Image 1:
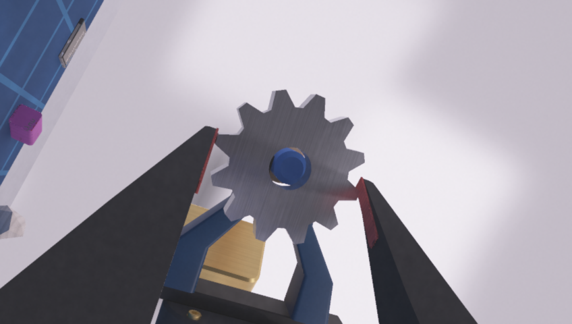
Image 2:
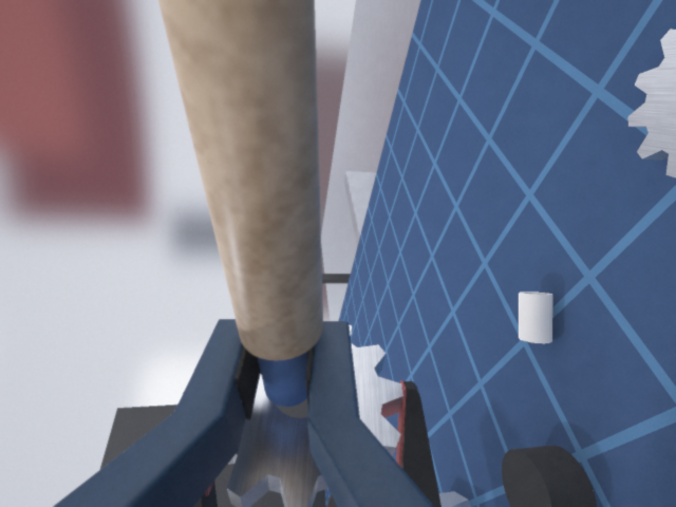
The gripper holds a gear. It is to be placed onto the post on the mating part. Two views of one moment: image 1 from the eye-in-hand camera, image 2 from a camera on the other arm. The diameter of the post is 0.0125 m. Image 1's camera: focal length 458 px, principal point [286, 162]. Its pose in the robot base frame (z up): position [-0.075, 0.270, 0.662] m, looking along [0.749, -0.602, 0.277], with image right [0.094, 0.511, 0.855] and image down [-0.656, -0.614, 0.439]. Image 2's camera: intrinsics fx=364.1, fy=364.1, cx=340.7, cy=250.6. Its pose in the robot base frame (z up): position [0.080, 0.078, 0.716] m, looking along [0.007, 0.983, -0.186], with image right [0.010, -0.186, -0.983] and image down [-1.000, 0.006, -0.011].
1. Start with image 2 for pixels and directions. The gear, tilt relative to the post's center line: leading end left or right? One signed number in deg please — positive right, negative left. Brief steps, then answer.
Leading end at [301, 390]
10 mm back along its center line: [301, 411]
If it were straight, that would be at [303, 411]
The difference has a component of 2.2 px left
At about 3.7 px/mm, that's 2.2 / 3.7 = 0.6 mm
Its tail end leans asin(0.6 / 10) = 3° that way, so its leading end points right
Answer: 3
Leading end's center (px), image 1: [285, 165]
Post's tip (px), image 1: [291, 168]
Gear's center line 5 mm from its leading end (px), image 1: [288, 167]
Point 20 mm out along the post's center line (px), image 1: [301, 175]
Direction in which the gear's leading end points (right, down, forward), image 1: [-0.19, -0.13, 0.97]
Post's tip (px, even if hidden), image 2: [290, 387]
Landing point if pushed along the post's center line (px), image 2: [301, 386]
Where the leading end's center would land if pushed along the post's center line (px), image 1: [285, 164]
